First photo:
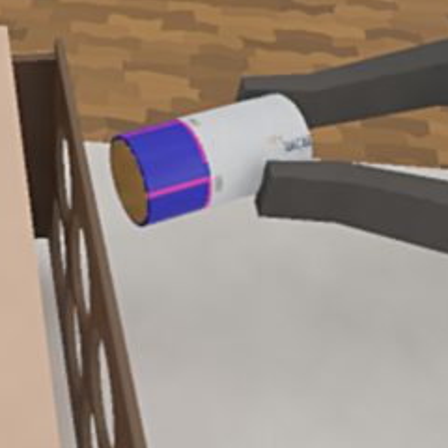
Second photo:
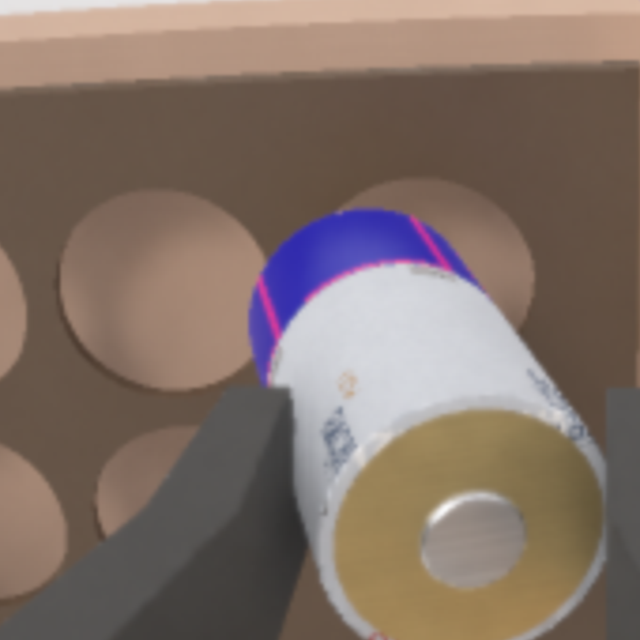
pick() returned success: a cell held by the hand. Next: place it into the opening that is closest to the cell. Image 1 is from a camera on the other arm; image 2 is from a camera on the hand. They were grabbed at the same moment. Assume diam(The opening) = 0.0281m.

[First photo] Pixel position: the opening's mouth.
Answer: [71, 174]
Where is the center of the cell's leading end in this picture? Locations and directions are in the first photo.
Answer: [127, 181]
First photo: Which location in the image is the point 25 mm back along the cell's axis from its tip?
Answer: [208, 158]
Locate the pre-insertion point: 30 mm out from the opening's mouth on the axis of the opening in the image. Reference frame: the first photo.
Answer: [176, 167]
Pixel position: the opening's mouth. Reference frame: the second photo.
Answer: [420, 286]
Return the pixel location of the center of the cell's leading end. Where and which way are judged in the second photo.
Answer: [361, 317]
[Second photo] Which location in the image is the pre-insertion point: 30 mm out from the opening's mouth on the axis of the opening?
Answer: [414, 396]
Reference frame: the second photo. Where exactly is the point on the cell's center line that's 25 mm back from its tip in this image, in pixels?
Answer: [407, 410]
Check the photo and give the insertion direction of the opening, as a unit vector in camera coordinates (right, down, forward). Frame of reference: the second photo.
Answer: [-0.10, -0.39, 0.92]
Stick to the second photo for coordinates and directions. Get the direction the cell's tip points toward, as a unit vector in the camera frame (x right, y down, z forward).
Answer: [-0.33, -0.35, 0.88]
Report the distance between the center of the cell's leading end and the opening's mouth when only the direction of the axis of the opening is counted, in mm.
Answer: 14.4
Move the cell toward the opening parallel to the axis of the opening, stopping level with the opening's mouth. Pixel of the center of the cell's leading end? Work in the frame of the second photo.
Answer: [368, 269]
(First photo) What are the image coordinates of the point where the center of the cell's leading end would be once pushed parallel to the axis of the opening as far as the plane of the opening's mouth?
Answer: [75, 185]
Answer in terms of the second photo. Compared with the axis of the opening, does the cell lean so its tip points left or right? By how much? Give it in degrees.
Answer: 13 degrees left
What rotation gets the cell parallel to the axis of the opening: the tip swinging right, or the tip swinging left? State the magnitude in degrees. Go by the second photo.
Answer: 13 degrees right
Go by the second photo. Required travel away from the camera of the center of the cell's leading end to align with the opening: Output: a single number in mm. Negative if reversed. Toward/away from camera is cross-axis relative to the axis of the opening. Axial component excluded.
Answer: 1.5
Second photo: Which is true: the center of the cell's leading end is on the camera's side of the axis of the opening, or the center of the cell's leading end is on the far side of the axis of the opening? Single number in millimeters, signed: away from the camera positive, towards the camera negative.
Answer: -1.5
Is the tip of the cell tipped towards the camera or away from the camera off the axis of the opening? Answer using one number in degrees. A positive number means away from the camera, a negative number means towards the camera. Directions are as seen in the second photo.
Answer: 3
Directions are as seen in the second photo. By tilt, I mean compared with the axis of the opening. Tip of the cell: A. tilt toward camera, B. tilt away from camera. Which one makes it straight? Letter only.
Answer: A
